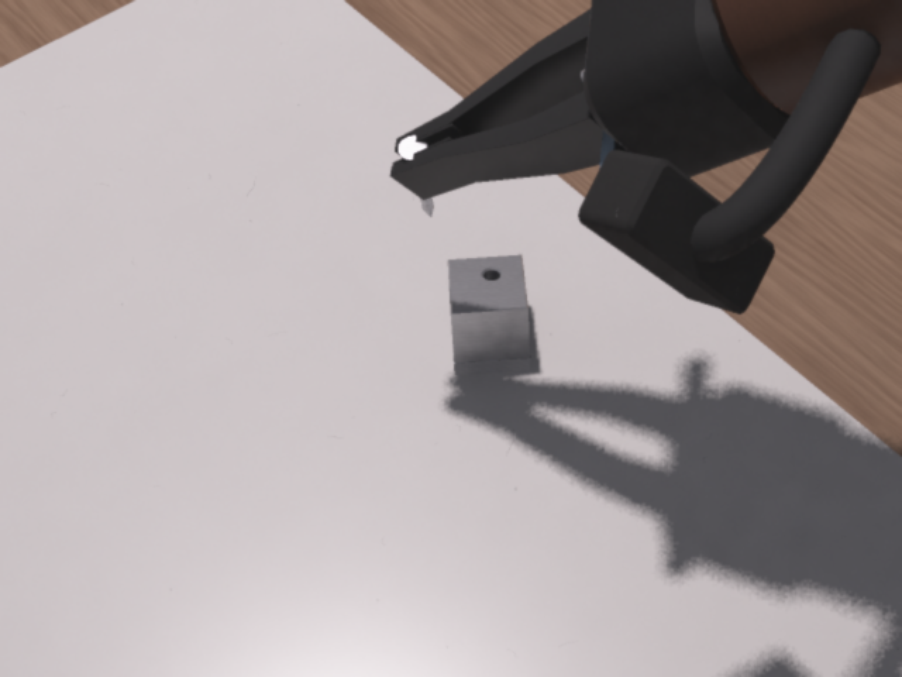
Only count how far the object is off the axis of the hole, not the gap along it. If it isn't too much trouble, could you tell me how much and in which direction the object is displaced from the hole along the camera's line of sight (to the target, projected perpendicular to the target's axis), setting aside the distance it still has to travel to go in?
11.4 mm toward the camera
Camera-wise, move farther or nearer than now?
Farther
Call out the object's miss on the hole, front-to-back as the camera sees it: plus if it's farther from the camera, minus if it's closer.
-11.4 mm
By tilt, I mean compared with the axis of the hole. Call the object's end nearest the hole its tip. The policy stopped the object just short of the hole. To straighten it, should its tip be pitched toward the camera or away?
Its tip should be pitched toward the camera.
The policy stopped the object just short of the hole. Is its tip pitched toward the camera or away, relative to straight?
Its tip is pitched away from the camera.
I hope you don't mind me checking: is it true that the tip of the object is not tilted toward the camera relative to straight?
Yes
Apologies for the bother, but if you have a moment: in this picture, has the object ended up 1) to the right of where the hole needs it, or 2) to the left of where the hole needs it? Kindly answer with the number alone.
2
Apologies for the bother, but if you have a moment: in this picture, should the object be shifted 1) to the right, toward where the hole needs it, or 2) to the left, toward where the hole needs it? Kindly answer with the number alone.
1
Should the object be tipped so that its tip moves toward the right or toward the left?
Its tip should move toward the left.
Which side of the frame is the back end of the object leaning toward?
Left
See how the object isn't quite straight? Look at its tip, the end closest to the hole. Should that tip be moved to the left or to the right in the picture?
Left
